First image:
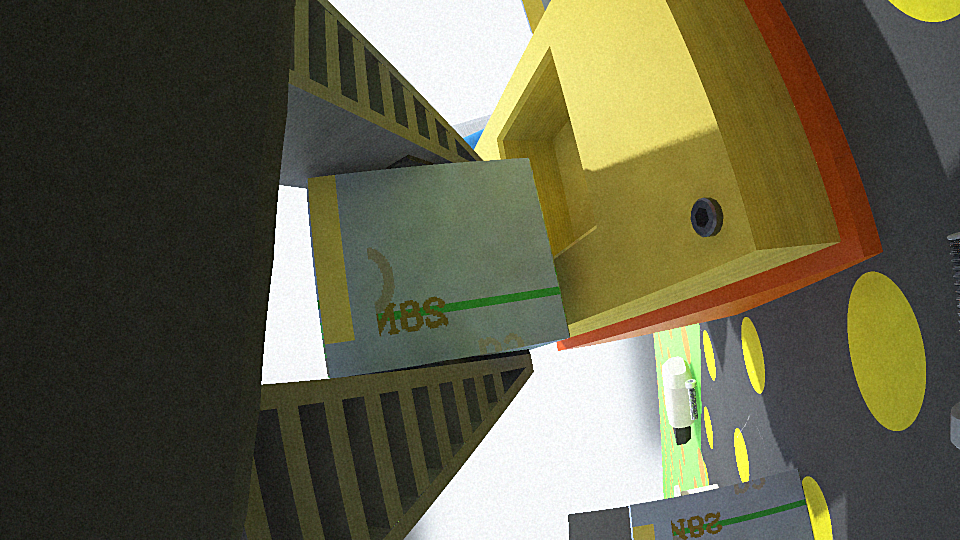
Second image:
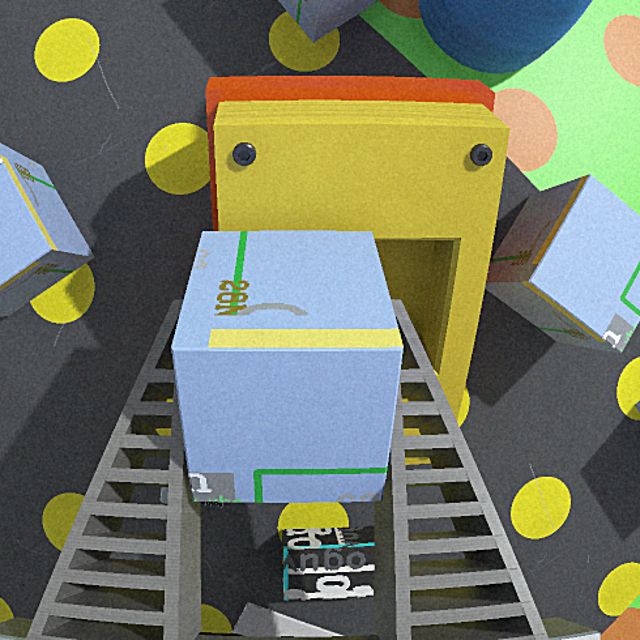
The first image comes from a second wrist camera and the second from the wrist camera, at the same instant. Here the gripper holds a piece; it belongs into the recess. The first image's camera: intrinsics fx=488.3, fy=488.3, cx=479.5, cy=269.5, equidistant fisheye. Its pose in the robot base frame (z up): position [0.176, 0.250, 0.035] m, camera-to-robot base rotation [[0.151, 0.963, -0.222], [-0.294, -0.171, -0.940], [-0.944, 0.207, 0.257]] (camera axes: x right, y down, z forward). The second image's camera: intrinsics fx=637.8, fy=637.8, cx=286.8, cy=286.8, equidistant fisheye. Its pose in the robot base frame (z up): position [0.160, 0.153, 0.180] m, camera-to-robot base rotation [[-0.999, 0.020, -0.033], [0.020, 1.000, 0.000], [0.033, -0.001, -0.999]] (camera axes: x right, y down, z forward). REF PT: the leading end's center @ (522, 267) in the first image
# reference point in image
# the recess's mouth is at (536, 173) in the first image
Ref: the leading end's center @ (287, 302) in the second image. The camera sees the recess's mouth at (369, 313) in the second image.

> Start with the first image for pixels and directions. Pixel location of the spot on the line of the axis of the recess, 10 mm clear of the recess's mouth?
(488, 174)
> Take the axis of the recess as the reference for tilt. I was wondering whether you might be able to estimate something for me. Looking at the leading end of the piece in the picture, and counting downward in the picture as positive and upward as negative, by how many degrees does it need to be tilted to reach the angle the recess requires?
+3°
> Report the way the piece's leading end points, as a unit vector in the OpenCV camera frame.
[0.96, -0.13, 0.25]
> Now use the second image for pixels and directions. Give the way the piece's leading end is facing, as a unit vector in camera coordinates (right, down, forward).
[0.00, -0.50, 0.87]
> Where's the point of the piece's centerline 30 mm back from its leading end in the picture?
(287, 397)
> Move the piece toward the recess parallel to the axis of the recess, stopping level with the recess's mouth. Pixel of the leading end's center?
(286, 291)
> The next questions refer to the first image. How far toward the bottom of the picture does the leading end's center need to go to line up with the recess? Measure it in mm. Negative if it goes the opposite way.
-18.7
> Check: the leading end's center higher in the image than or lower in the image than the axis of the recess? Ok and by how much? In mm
Lower, 18.7 mm
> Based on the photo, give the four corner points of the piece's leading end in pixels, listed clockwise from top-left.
(529, 157), (571, 337), (515, 354), (488, 219)
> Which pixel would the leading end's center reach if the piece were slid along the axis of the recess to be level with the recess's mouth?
(541, 265)
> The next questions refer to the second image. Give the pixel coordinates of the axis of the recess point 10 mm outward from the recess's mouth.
(376, 341)
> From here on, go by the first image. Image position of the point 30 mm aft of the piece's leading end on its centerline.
(370, 288)
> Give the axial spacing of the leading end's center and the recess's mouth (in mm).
4.2 mm
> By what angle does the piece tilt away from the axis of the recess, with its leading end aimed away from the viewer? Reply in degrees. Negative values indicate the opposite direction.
-1
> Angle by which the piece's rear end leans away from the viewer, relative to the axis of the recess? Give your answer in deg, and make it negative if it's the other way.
1
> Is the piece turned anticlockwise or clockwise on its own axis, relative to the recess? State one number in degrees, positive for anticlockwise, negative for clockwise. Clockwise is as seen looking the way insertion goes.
0
